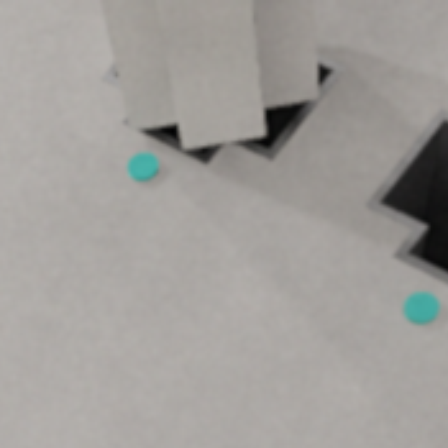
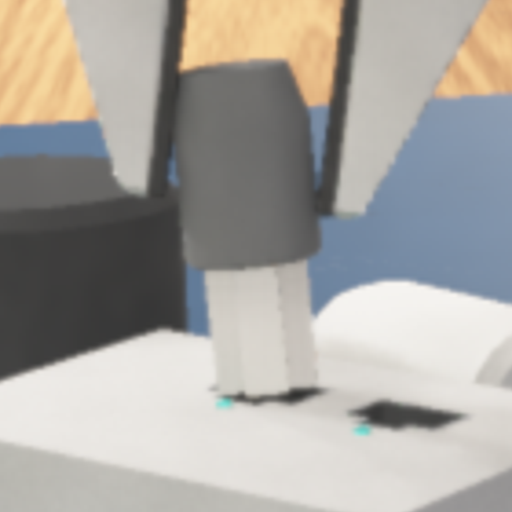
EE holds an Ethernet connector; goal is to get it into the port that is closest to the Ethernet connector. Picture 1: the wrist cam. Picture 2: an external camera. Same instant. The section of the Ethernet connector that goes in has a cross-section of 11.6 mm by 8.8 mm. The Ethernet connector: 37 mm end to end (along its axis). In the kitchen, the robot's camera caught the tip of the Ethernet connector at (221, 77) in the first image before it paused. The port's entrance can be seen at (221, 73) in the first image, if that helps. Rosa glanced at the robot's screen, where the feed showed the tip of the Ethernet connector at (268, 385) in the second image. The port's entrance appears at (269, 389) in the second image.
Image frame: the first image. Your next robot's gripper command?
Swing the Ethernet connector's top 5° right and 3° to the near side, pivoting on its tip. Roll it 37° clockwise, as seen from its top. Move the Ethernet connector 1.1 mm to the far side. Then guide it straight in.
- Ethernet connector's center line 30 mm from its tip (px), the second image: (241, 127)
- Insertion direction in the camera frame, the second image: [0.03, 0.94, 0.35]
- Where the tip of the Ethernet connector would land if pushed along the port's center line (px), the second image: (268, 392)
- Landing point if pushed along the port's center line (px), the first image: (221, 86)
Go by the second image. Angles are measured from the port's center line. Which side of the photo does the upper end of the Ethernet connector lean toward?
The left.
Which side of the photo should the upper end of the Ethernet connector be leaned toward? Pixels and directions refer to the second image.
The right.
